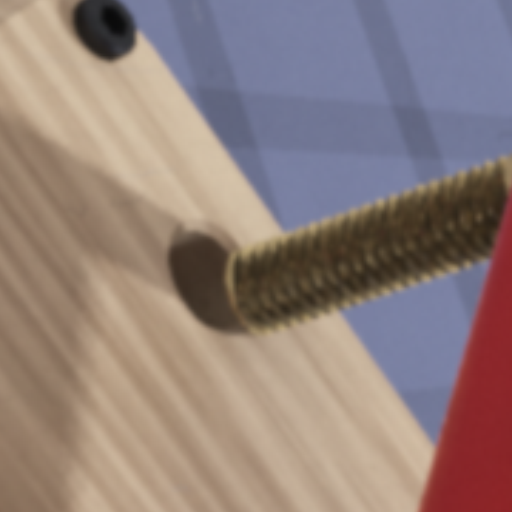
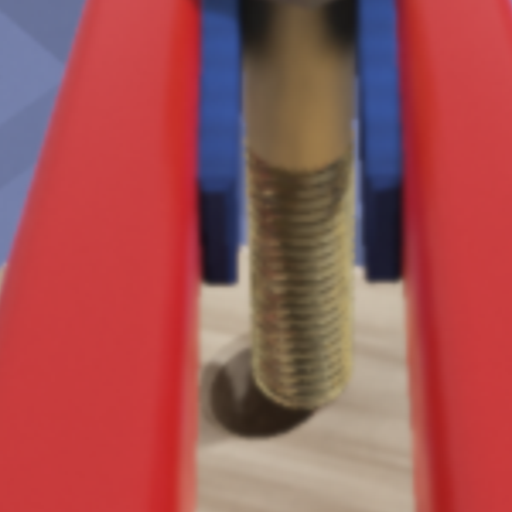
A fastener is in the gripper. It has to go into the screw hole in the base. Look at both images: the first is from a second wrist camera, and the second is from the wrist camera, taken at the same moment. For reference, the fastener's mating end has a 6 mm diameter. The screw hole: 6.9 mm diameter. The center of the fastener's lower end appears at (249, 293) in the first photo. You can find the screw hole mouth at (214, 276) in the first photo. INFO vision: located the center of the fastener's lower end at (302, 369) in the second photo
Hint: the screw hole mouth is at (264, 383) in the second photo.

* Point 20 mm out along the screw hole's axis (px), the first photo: (456, 140)
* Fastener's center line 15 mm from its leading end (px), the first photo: (455, 222)
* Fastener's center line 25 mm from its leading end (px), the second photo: (298, 62)
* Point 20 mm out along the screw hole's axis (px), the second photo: (182, 155)
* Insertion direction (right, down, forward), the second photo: [0.22, 0.77, 0.61]
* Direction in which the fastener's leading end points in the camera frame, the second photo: [0.01, 0.79, 0.61]
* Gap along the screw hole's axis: 1 mm
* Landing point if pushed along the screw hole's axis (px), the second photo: (305, 376)
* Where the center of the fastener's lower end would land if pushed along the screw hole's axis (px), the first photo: (241, 297)

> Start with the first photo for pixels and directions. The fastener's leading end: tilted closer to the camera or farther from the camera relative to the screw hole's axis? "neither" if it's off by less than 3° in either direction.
Closer

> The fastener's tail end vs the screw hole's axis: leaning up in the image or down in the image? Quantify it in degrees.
Down, 9°

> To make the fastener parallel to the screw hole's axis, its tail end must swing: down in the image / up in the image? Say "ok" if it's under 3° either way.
Up

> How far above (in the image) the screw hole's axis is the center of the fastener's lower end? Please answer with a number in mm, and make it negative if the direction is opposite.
-2

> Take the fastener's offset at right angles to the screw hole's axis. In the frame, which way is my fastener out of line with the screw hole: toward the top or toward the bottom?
bottom

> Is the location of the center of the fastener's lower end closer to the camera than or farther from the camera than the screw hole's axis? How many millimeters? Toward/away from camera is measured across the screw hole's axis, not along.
Farther, 1 mm

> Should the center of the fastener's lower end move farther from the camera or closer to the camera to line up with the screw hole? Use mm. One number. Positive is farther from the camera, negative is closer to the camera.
-1
